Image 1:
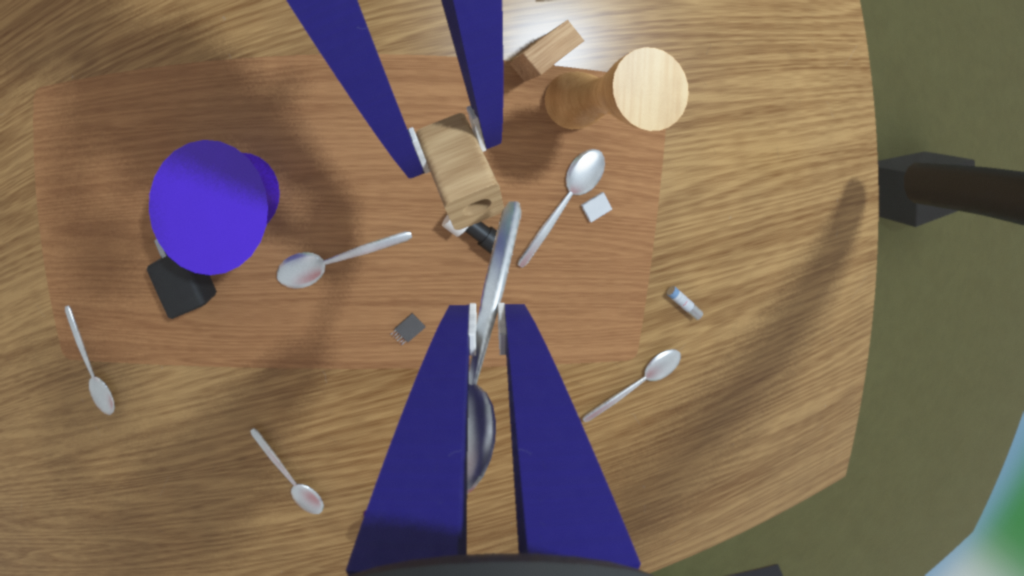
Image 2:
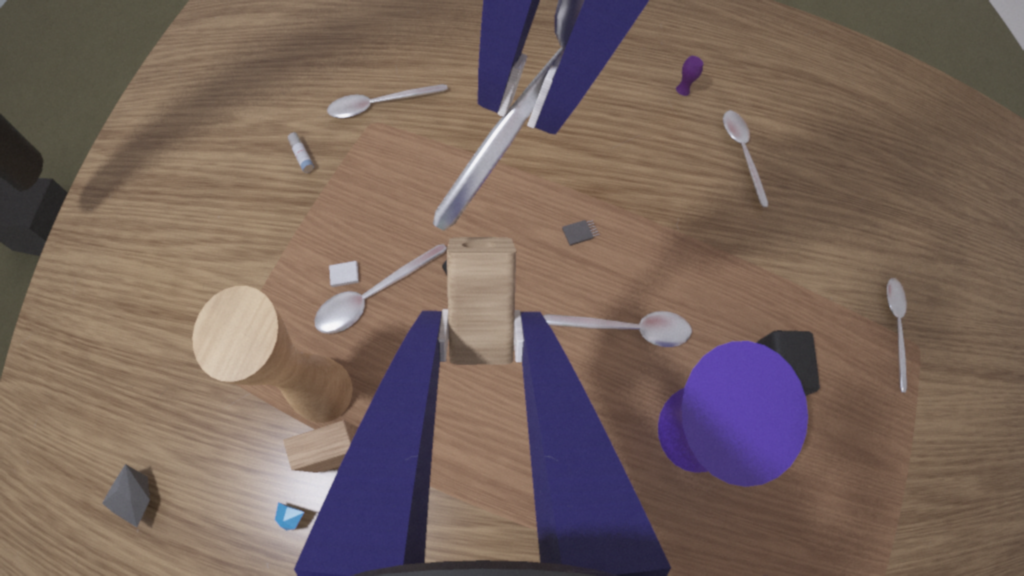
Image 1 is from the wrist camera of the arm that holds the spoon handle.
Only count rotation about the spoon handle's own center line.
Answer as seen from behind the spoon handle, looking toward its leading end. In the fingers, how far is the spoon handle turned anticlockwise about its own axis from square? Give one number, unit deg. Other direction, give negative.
27
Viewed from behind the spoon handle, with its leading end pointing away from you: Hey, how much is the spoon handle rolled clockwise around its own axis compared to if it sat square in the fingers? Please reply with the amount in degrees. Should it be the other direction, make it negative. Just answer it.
-27
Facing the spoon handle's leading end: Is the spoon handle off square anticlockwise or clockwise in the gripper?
Clockwise
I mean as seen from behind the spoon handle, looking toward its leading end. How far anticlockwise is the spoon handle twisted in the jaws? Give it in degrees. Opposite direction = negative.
27
